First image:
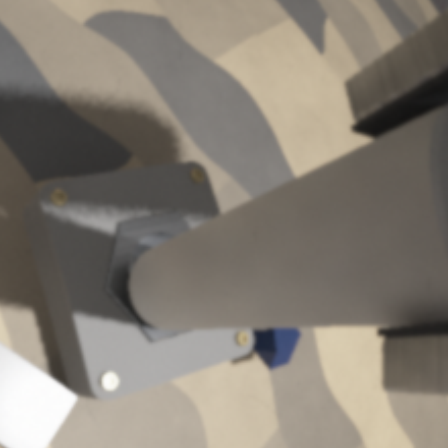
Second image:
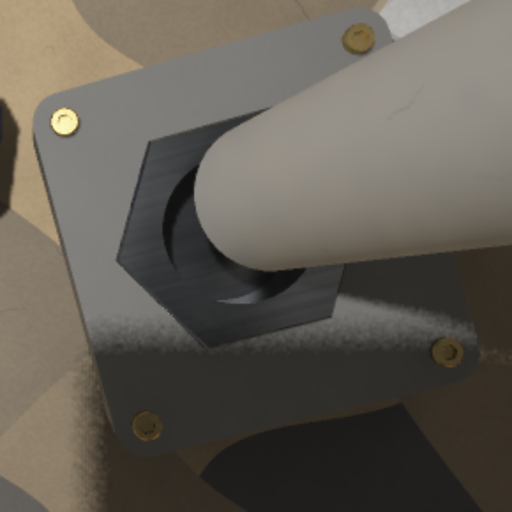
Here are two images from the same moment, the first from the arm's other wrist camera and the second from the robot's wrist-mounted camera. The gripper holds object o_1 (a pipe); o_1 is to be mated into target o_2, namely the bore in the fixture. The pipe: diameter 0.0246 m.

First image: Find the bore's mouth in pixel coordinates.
(167, 274)

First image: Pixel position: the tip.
(169, 287)

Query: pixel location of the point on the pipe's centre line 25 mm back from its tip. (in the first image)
(205, 278)

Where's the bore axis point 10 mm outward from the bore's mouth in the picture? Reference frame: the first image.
(184, 268)

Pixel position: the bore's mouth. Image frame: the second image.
(240, 228)

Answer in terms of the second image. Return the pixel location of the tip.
(268, 195)

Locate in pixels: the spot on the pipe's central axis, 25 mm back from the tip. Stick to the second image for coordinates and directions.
(350, 169)

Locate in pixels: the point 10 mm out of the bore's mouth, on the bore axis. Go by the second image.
(255, 225)

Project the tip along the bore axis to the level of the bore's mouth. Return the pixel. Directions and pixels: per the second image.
(258, 198)

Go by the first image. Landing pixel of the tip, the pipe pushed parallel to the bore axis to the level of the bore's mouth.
(159, 290)

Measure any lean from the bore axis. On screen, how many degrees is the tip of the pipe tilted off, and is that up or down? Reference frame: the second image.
3°, down

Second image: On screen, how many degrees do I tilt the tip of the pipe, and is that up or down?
3°, up

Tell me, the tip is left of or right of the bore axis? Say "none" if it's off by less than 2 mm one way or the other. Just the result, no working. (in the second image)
Right

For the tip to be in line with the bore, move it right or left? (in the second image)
Left

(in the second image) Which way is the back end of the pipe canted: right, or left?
It's canted right.

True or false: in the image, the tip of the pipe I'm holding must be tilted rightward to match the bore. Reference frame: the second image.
True

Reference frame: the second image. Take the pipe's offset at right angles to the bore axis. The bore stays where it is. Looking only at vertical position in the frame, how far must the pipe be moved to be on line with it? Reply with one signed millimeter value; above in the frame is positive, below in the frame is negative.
-5.1 mm

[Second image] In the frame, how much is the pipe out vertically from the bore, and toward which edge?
5.1 mm, toward the top edge

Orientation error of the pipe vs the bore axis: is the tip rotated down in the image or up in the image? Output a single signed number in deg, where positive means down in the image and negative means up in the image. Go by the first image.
0
